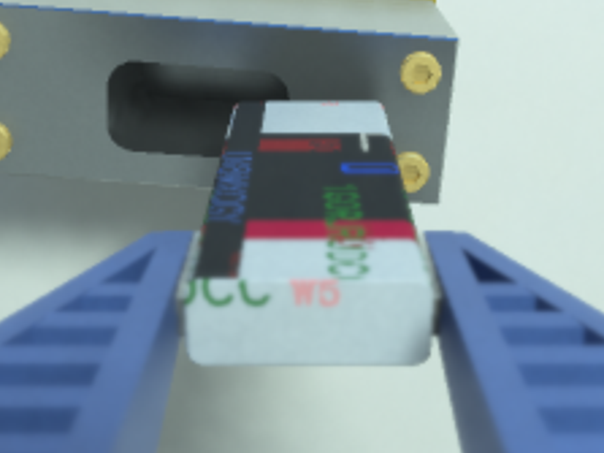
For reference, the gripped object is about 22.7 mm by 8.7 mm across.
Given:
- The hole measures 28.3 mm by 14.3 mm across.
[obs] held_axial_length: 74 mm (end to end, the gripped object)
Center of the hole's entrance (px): [197, 111]
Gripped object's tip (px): [308, 129]
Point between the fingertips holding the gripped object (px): [308, 249]
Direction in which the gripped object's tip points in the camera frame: [0.00, -0.36, 0.93]

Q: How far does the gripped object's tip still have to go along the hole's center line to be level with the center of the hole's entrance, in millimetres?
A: Unclear from nearly end-on: roughly 0 to 18 mm. A side view would settle it.
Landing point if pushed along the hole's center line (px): [308, 119]

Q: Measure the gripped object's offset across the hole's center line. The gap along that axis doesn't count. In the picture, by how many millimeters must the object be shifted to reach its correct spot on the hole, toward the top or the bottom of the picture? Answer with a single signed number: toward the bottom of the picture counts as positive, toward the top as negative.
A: -1.3 mm

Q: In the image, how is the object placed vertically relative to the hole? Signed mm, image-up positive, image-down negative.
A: -1.3 mm

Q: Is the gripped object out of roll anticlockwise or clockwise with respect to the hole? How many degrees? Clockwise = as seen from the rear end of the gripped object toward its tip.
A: Anticlockwise, 4.3°

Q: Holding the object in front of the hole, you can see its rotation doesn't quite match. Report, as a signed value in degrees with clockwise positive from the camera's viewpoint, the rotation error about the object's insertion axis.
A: -4.3 degrees

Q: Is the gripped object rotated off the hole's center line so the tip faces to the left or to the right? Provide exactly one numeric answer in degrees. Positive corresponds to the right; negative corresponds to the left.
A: 0.0

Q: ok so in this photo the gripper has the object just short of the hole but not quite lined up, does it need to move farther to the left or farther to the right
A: farther to the left

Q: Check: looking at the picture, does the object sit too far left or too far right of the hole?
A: Too far right
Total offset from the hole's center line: 17.4 mm
